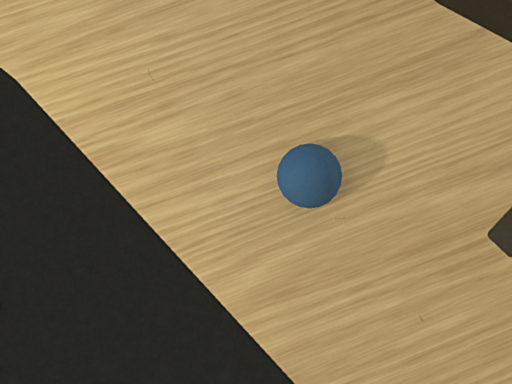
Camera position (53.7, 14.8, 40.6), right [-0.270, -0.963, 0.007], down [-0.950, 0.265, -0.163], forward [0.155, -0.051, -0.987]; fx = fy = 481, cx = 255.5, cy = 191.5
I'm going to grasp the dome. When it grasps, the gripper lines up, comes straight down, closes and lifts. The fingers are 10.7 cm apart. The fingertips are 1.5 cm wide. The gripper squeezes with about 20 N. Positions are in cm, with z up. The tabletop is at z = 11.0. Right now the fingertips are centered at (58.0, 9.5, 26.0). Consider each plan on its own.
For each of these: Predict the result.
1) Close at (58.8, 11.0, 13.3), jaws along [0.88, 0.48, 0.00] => The fingers miss it, and close on air.
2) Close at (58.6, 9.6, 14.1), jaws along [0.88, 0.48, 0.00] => The fingers miss it, and close on air.
